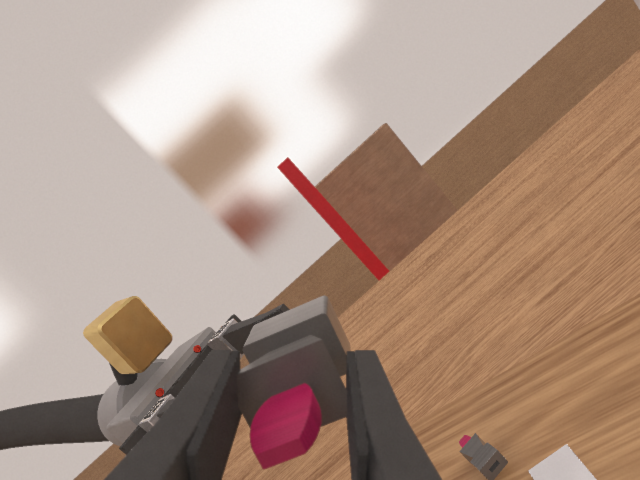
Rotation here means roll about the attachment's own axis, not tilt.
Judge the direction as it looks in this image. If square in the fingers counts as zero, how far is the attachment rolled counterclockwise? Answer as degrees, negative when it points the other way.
24
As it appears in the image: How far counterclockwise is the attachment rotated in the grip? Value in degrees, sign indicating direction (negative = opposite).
24
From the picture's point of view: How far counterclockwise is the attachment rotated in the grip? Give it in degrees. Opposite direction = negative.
24
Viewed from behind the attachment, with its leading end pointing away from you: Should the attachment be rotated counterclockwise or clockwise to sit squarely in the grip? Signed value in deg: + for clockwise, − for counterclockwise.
24
